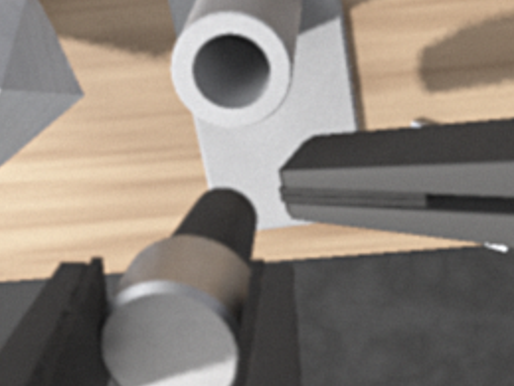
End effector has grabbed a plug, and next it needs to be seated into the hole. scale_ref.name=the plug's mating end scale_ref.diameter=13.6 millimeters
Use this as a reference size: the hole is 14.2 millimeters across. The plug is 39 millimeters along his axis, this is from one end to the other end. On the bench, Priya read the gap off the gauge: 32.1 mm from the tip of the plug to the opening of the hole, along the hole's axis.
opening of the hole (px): (231, 71)
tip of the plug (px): (225, 217)
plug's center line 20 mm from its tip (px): (199, 278)
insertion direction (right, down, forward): [0.05, -0.46, 0.88]
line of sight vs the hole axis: 20°
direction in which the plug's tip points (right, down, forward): [0.13, -0.45, 0.89]
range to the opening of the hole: 19.4 cm
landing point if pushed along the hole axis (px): (242, 138)

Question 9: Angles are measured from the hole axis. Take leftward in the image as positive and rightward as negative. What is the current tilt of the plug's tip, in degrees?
-5°

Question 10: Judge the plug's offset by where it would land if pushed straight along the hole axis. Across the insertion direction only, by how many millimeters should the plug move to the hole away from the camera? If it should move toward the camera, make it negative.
-11.9 mm

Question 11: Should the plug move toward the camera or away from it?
toward
